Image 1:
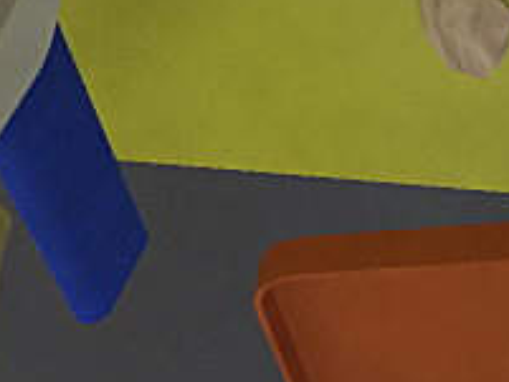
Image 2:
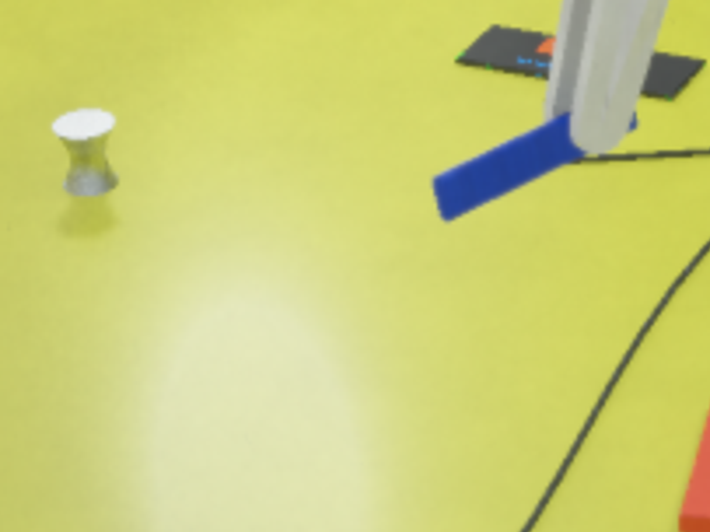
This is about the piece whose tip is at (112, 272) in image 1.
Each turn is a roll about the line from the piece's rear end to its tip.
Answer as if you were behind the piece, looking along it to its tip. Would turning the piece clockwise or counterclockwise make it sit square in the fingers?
Counterclockwise
